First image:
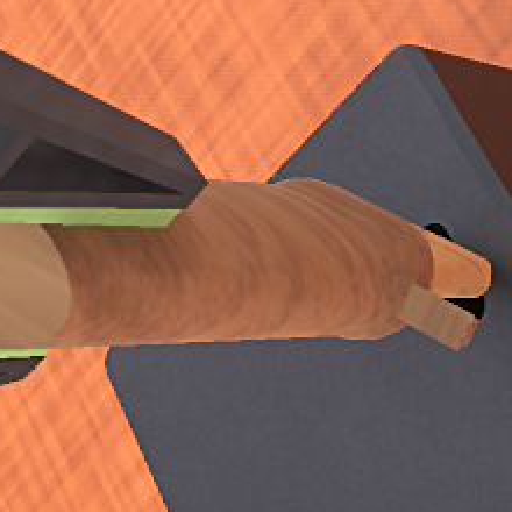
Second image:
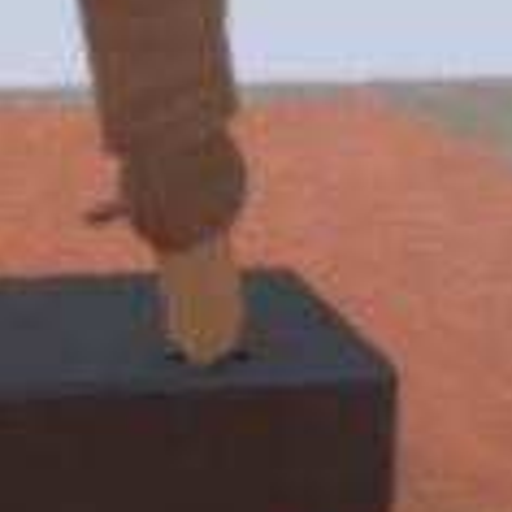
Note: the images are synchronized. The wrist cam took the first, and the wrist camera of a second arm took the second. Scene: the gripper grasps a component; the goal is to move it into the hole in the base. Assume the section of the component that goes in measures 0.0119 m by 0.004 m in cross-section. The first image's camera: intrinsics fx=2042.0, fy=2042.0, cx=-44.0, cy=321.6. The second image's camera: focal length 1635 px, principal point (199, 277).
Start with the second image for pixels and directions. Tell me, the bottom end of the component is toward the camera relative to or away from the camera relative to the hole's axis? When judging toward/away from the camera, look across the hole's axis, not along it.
Toward
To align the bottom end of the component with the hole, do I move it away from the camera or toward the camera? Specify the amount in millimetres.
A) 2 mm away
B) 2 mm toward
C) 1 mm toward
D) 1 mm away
A
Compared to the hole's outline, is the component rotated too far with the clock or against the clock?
against
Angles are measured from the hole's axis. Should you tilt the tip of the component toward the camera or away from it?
toward
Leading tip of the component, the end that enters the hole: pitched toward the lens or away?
Away
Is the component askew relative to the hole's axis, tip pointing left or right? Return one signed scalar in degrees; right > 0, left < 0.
10
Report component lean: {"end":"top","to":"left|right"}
{"end":"top","to":"left"}
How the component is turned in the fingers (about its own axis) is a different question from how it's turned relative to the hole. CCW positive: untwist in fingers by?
-24°
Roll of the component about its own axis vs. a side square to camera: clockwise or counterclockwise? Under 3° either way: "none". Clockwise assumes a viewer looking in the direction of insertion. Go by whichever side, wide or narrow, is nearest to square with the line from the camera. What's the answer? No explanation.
Counterclockwise
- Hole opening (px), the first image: (450, 274)
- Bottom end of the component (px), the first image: (459, 259)
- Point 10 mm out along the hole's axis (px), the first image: (384, 264)
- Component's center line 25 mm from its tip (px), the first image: (332, 258)
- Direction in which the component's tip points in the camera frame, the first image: [0.65, -0.02, 0.76]
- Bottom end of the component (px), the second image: (213, 354)
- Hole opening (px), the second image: (209, 356)
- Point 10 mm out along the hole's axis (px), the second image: (211, 286)
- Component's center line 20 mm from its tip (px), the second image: (189, 219)
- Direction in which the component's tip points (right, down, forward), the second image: [0.16, 0.91, 0.39]
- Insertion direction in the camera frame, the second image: [-0.02, 0.97, 0.26]
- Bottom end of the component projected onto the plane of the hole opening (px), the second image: (212, 361)
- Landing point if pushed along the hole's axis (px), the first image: (466, 260)
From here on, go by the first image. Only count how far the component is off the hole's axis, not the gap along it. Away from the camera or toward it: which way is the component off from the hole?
toward
